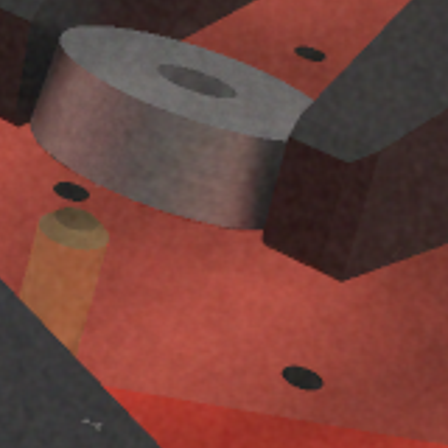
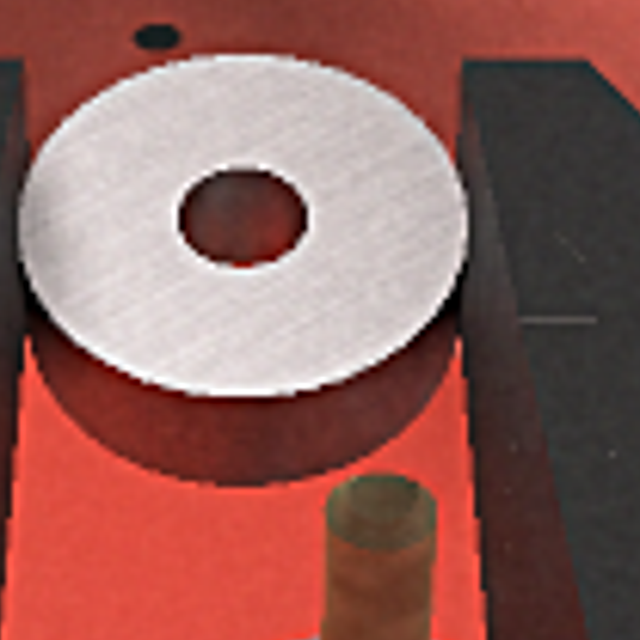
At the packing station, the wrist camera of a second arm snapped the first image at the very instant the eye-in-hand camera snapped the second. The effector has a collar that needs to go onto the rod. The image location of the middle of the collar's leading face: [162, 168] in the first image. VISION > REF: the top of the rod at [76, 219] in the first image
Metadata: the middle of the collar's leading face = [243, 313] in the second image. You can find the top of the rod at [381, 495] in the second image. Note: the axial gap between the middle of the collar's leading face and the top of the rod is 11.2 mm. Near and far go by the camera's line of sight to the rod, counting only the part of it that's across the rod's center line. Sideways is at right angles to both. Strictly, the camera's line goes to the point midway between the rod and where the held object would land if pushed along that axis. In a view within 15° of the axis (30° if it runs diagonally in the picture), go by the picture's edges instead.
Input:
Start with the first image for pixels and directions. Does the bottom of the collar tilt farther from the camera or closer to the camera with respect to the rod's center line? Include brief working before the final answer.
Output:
Bottom at [162, 168]
10 mm back along its center line: [200, 69]
If it were straight, that would be at [190, 73]
The difference has a component of 8.8 px farther from the camera
At about 4.8 px/mm, that's 8.8 / 4.8 = 1.8 mm
Its rear end leans asin(1.8 / 10) = 10° that way, so its bottom points closer to the camera
Answer: closer
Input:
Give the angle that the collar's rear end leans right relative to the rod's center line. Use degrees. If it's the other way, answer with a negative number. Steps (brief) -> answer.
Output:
Bottom at [162, 168]
10 mm back along its center line: [200, 69]
If it were straight, that would be at [190, 73]
The difference has a component of 9.4 px right
At about 11.72 px/mm, that's 9.4 / 11.72 = 0.8 mm
Its rear end leans asin(0.8 / 10) = 5° that way, so its bottom points left
Answer: 5
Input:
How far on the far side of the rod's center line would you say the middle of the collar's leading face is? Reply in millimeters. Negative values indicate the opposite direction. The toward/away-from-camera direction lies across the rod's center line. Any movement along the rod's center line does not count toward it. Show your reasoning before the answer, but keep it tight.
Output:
The first image: bottom at [162, 168], rod at [76, 219]
The second image: bottom at [243, 313], rod at [381, 495]
Let g be the gap along the axis, d the offset away from the first image's camera, and s the offset to the right in the first image
s ≈ 6.2 mm
In the first image it looks 6.5 mm out along the axis: 0.87 g + 0.5 d - 0.01 s = 6.5
In the second image it looks 10.2 mm out along the axis: 0.72 g - 0.62 d - 0.31 s = 10.2
Solving: g = 11.3 mm, d = -6.5 mm
Answer: -6.5
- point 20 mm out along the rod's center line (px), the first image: [125, 38]
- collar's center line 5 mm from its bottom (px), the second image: [242, 259]
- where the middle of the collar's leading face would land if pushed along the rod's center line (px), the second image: [243, 453]
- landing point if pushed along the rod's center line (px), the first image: [133, 270]
